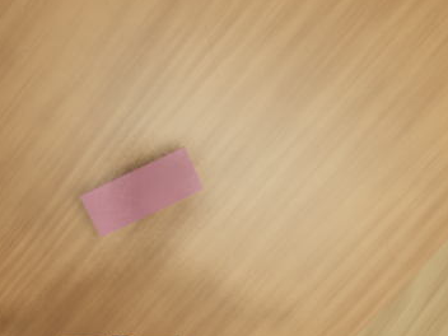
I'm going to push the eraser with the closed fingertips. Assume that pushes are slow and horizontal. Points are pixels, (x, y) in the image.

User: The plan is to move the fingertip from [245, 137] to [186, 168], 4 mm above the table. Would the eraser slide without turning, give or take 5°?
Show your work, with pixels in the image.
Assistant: In the image, it goes mostly left.
The center of mass is at [142, 191].
The push's line passes through the center of mass.
Pushing left, through the center of mass, slides it with almost no turn.
Answer: Yes
